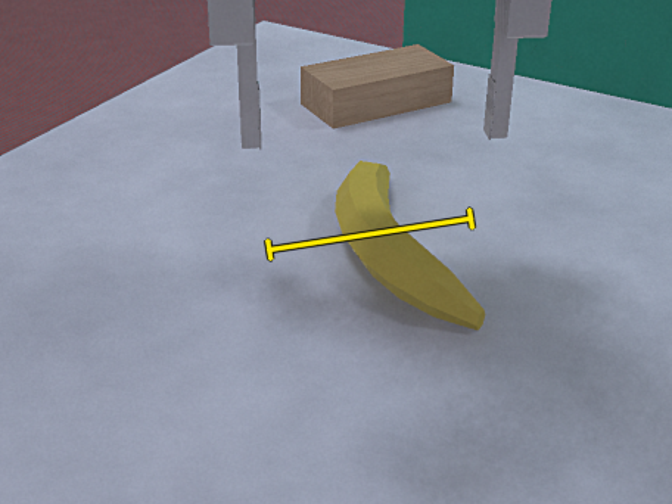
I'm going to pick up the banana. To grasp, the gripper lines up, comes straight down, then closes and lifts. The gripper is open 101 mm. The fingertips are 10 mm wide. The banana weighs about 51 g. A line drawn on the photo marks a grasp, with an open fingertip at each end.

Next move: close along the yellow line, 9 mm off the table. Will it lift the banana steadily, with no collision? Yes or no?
Yes
